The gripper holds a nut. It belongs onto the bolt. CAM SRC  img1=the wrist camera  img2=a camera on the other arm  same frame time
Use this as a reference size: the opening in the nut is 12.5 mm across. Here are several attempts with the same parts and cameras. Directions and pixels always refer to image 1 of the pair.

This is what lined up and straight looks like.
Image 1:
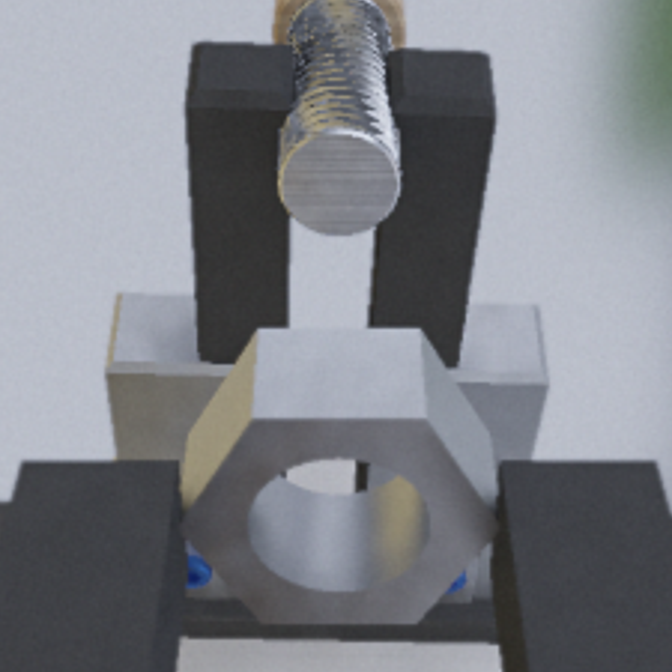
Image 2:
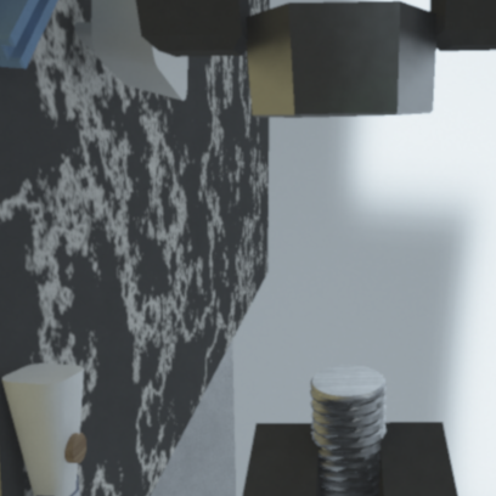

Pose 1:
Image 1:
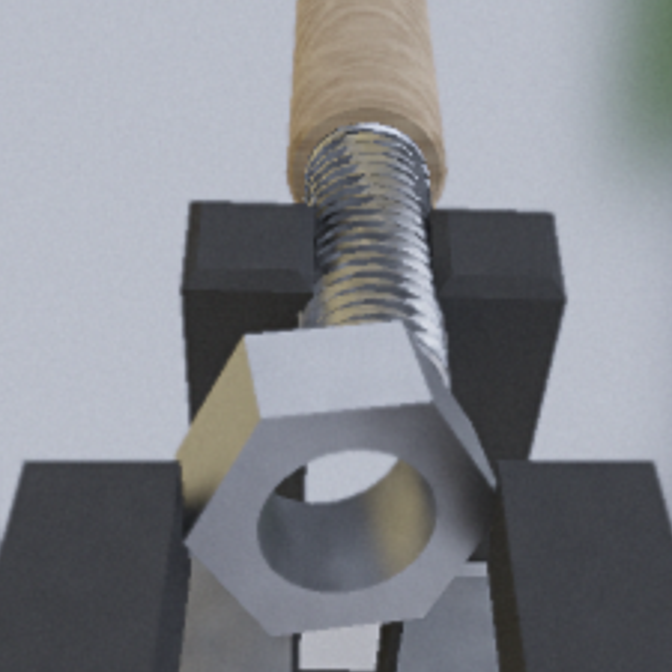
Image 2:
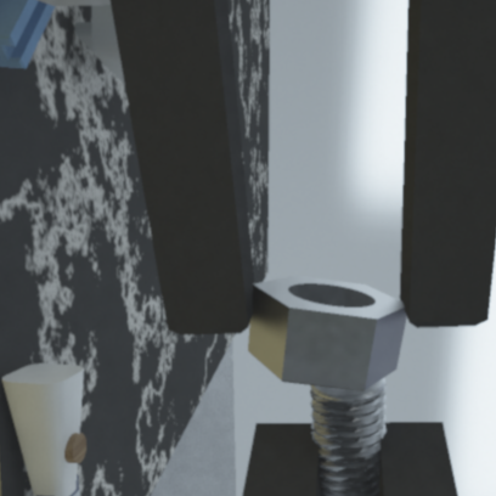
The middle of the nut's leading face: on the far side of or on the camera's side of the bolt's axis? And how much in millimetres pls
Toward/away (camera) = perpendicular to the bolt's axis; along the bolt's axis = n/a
Far side, 0.9 mm
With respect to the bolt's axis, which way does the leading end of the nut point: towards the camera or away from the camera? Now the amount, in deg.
Away, 3°
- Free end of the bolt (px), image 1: [373, 396]
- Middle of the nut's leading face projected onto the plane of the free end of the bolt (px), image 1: [324, 406]
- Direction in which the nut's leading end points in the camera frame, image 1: [-0.17, -0.57, 0.80]
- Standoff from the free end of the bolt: 3.5 mm

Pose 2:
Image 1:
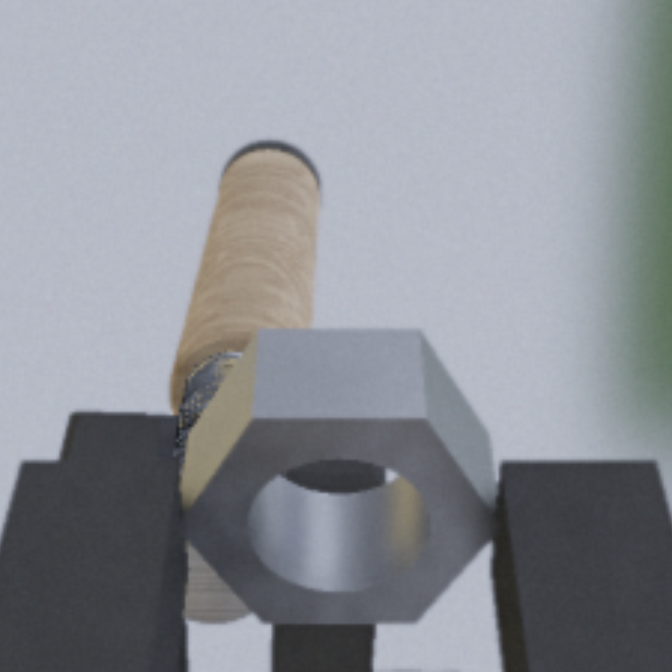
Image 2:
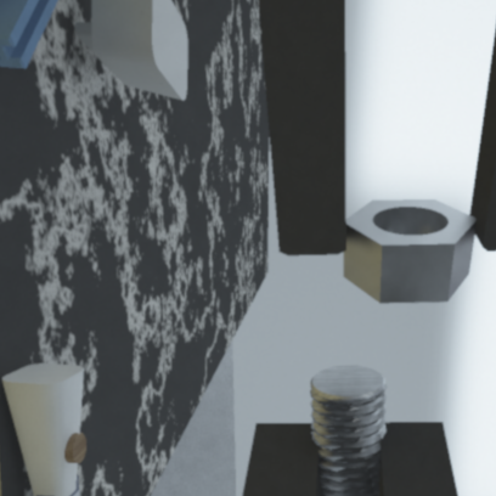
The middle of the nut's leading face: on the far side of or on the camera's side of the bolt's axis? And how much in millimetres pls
Camera's side, 20.7 mm
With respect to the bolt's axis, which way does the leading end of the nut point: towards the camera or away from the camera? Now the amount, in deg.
Towards, 11°
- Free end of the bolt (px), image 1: [210, 572]
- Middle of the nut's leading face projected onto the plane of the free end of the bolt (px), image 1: [340, 370]
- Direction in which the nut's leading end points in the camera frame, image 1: [0.00, -0.63, 0.78]
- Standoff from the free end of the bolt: 10.2 mm

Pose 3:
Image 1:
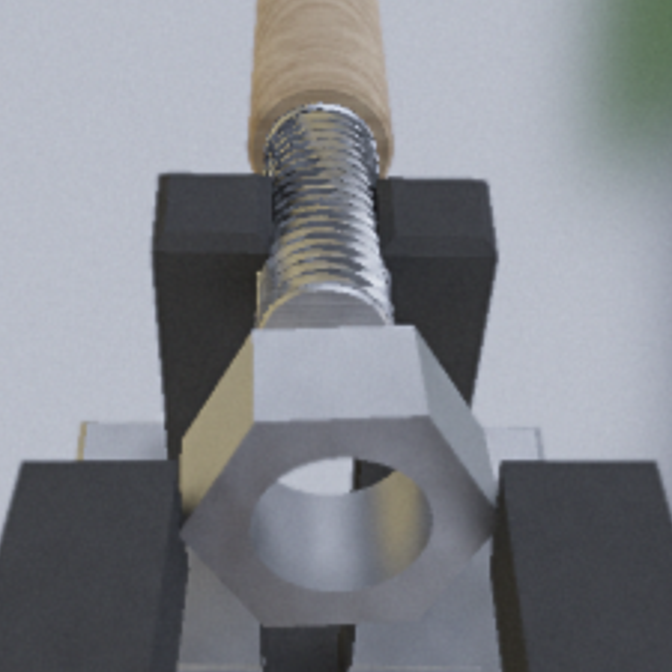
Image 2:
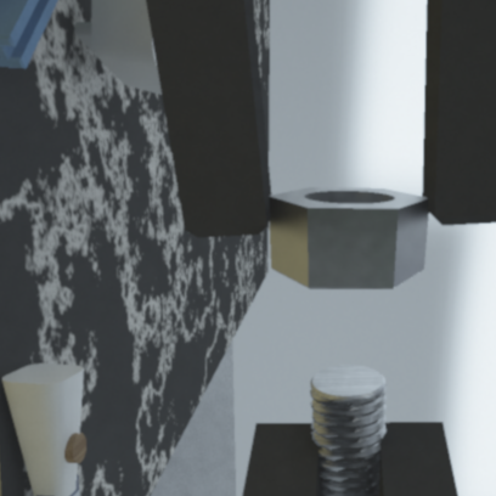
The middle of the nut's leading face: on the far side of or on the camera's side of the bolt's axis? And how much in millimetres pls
Camera's side, 3.5 mm
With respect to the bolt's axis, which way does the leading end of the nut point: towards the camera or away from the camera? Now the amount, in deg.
0°
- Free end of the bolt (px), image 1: [325, 343]
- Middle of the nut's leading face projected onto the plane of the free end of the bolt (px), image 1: [329, 309]
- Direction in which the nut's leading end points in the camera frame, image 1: [-0.06, -0.63, 0.78]
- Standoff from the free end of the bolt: 15.9 mm
